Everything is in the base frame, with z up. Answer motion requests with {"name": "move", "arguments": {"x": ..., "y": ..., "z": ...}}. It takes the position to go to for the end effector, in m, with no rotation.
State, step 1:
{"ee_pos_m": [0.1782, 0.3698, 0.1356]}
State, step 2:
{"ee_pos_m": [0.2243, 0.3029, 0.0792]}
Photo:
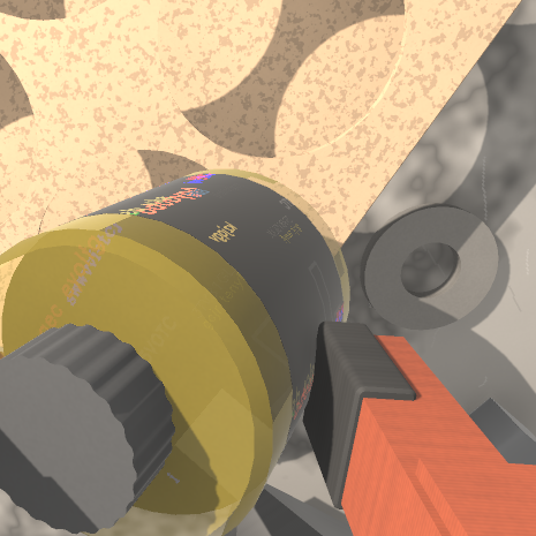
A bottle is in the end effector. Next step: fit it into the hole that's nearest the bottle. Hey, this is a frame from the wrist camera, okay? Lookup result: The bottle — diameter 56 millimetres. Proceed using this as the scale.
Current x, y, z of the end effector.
[0.2243, 0.3029, 0.0792]
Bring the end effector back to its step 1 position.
{"name": "move", "arguments": {"x": 0.1782, "y": 0.3698, "z": 0.1356}}
